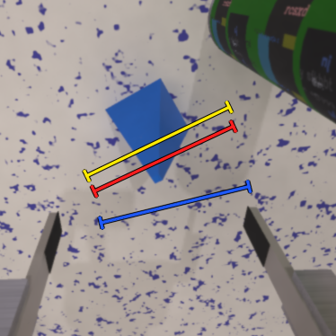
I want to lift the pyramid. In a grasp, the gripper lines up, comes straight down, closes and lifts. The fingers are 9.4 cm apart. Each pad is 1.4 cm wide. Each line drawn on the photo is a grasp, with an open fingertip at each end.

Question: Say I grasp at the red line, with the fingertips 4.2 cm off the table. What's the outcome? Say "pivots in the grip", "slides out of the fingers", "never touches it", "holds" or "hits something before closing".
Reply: holds
